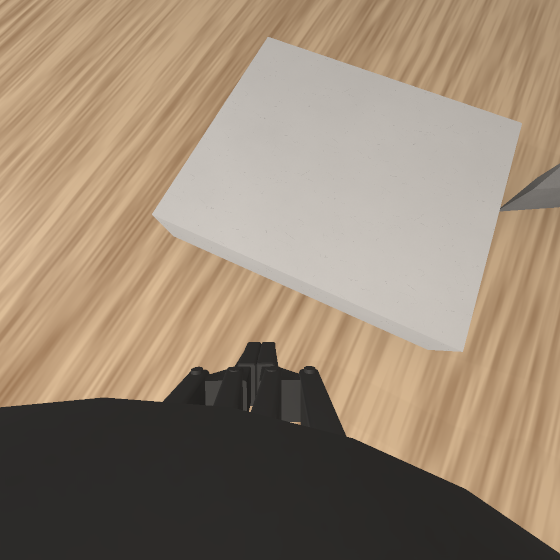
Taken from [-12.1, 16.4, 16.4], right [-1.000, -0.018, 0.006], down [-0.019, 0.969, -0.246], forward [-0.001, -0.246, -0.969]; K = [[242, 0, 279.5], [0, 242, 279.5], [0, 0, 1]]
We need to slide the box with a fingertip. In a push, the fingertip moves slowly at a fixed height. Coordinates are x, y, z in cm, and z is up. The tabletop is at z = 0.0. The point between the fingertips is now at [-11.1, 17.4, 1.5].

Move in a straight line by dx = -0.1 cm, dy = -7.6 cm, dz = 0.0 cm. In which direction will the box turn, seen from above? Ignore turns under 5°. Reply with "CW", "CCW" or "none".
CW

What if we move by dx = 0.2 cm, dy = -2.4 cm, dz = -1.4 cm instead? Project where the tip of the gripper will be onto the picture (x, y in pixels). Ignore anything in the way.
[260, 319]

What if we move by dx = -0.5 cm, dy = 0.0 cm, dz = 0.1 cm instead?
[270, 358]

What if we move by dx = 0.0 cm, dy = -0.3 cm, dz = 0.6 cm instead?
[261, 352]

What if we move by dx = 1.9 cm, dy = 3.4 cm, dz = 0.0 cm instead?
[225, 421]
